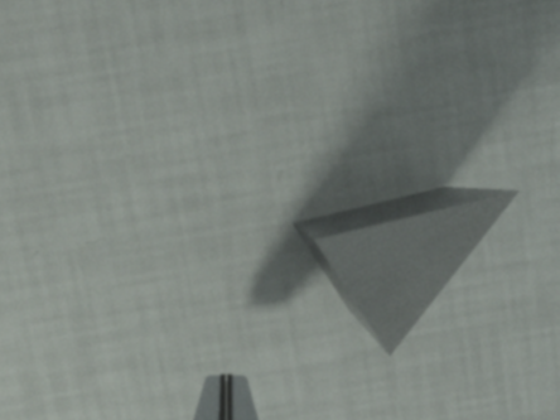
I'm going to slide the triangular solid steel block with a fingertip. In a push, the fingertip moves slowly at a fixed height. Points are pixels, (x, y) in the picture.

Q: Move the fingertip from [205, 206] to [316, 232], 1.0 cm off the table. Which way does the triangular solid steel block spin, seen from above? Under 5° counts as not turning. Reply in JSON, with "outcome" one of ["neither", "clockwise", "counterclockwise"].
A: {"outcome": "neither"}
